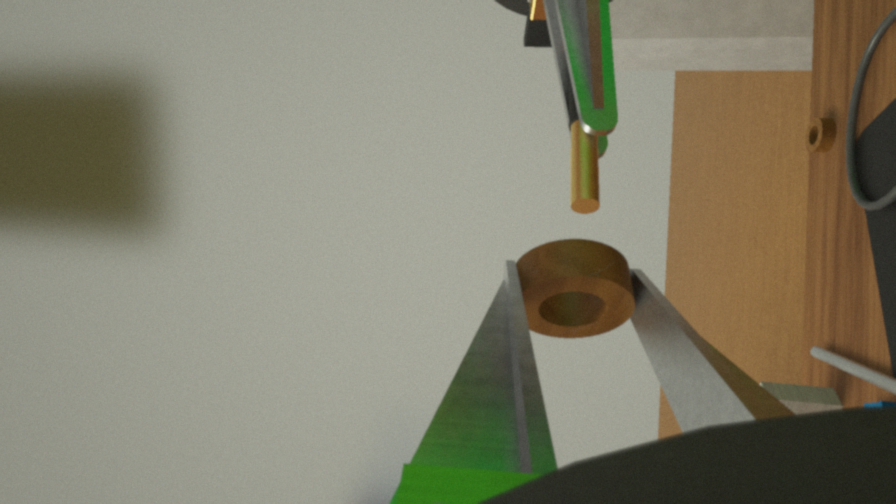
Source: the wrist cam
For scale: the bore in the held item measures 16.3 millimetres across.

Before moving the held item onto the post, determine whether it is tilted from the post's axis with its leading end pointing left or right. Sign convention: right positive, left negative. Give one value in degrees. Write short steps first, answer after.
Leading end at (569, 273)
10 mm back along its center line: (572, 307)
If it were straight, that would be at (569, 309)
The difference has a component of 2.7 px right
At about 4.21 px/mm, that's 2.7 / 4.21 = 0.6 mm
Its tail end leans asin(0.6 / 10) = 3° that way, so its leading end points left
Answer: -3
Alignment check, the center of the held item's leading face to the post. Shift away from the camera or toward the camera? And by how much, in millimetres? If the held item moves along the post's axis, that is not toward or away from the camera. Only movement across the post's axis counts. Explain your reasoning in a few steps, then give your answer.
Leading end at (569, 273), post at (585, 206)
Gap along the axis ≈ 22.2 mm
Pushed straight on, it lands at (569, 200)
Its miss has a component of 6.2 px toward the camera
Scale that way ≈ 2.03 px/mm
Offset = 6.2 / 2.03 = 3.1 mm
Answer: away, 3.1 mm
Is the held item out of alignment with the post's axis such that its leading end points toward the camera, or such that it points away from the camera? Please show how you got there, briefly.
If it were straight, the held item would be seen about 64° from end-on
It's seen about 55° from end-on
Its tail end leans 64 - 55 = 9° toward the camera, so its leading end points away from the camera
Answer: away
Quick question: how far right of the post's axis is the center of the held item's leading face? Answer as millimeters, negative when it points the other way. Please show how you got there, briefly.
Leading end at (569, 273), post at (585, 206)
Gap along the axis ≈ 22.2 mm
Pushed straight on, it lands at (569, 200)
Its miss has a component of 15.2 px left
Scale that way ≈ 3.74 px/mm
Offset = 15.2 / 3.74 = 4.1 mm
Answer: -4.1
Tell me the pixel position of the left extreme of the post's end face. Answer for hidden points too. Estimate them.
(570, 206)
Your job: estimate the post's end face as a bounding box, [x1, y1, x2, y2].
[570, 198, 599, 213]
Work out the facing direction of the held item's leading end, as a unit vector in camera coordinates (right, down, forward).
[0.07, -0.80, 0.60]
